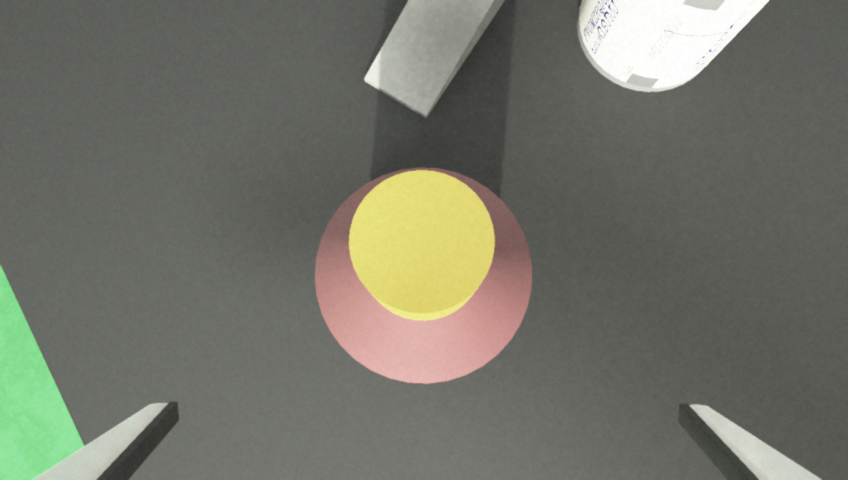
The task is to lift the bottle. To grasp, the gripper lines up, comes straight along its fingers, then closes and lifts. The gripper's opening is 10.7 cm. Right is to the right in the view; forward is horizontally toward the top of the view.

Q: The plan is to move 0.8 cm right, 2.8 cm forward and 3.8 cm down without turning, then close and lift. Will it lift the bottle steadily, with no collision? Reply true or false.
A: true
